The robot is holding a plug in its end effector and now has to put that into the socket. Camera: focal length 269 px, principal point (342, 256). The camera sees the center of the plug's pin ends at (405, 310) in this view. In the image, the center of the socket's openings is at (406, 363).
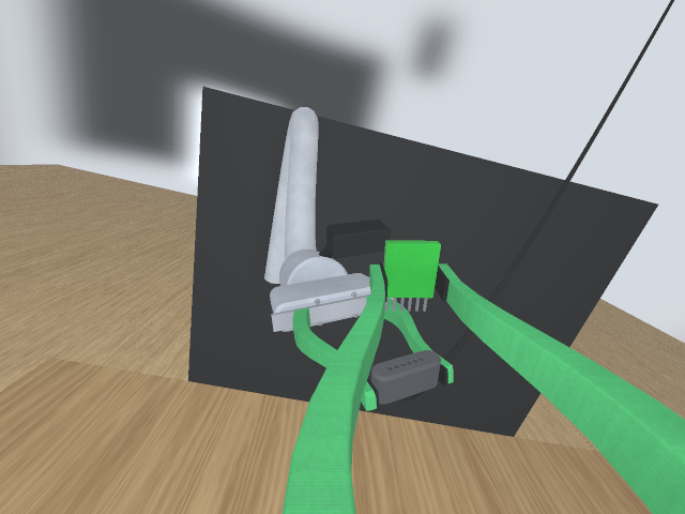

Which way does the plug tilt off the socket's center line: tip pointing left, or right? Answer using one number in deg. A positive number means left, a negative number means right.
1
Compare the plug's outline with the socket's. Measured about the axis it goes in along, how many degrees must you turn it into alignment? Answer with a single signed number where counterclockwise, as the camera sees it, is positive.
+21 degrees
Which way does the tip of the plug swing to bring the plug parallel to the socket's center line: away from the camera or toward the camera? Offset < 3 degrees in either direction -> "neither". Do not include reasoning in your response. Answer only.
neither
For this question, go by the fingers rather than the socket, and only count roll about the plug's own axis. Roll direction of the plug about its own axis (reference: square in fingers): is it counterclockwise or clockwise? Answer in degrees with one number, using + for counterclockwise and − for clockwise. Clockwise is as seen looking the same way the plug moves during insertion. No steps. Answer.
0
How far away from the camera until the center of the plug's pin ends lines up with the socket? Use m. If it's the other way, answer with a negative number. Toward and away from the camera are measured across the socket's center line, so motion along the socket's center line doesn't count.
-0.004
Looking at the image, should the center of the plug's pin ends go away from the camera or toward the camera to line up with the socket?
Toward
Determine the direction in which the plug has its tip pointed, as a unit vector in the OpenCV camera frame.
[0.00, 0.92, 0.38]
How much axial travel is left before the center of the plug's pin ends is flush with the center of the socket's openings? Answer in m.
0.027 m
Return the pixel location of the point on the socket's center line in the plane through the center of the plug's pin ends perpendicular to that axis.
(411, 316)
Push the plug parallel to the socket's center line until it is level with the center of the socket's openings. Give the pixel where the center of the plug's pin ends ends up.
(400, 356)
